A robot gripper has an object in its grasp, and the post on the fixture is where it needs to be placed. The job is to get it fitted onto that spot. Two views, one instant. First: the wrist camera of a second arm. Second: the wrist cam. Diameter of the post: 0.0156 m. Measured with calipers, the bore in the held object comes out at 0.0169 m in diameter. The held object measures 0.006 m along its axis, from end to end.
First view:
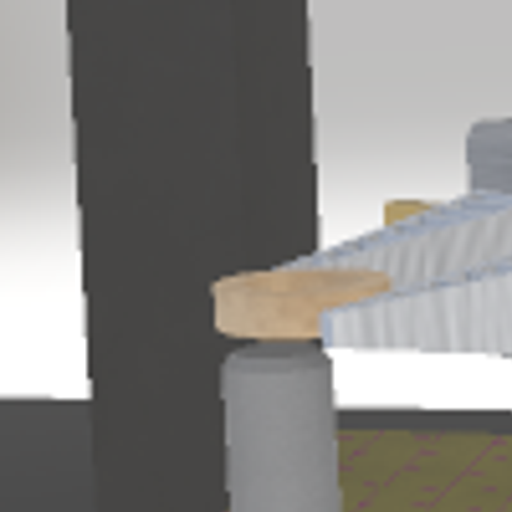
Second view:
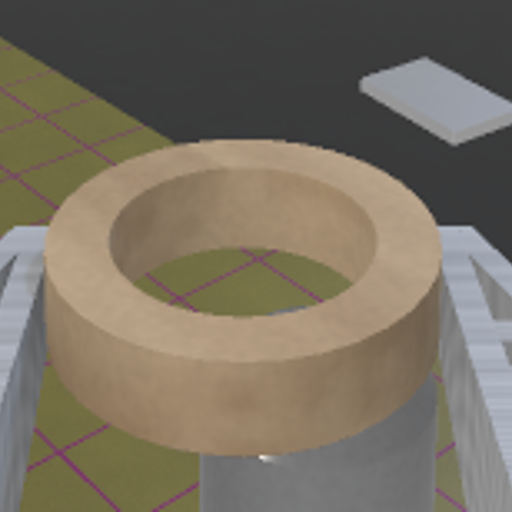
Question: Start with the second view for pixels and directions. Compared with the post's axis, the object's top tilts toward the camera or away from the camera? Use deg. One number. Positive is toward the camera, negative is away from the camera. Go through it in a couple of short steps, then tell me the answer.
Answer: Leading end at [243, 321]
10 mm back along its center line: [243, 176]
If it were straight, that would be at [243, 176]
The difference has a component of 0.0 px toward the camera
At about 8.23 px/mm, that's 0.0 / 8.23 = 0.0 mm
Its top leans asin(0.0 / 10) = 0° that way
So: 0
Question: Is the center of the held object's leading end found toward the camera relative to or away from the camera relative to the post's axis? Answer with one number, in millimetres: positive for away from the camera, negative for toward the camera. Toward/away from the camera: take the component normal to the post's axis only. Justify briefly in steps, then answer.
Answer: The second view: leading end at [243, 321], post at [318, 361]
The first view: leading end at [304, 323], post at [276, 350]
Let g be the gap along the axis, d the offset away from the second view's camera, and s the offset to the right in the second view
s ≈ -4.9 mm
In the second view it looks 2.1 mm out along the axis: 0.81 g + 0.58 d + 0.02 s = 2.1
In the first view it looks 4.1 mm across the axis (right is positive): -0.88 d - 0.47 s = 4.1
Solving: g = 4.2 mm, d = -2.0 mm
So: -2.0
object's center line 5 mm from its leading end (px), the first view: [302, 288]
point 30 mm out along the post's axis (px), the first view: [265, 139]
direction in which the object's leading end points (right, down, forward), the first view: [0.06, 1.00, 0.06]
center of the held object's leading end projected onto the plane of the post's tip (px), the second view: [243, 380]
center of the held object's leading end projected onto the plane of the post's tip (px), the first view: [306, 353]
